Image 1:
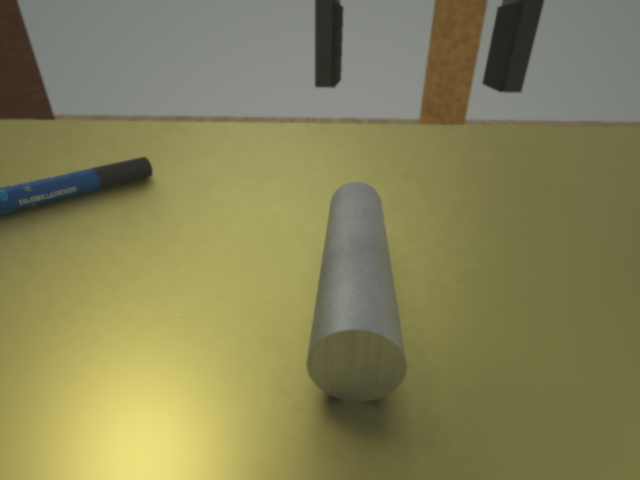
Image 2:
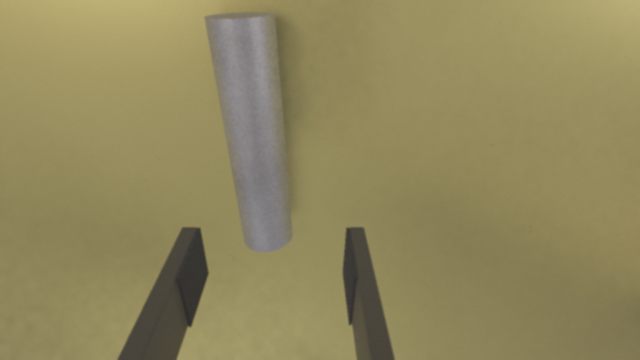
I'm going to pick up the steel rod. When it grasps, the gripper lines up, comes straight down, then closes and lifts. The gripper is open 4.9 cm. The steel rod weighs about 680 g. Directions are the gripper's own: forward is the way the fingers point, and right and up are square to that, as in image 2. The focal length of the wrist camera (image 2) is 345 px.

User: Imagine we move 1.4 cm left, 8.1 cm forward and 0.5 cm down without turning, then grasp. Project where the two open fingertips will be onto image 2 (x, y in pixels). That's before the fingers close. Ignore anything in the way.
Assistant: [216, 159] and [304, 160]

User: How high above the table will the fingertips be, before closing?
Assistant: 0.7 cm

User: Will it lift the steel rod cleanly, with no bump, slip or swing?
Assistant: Yes
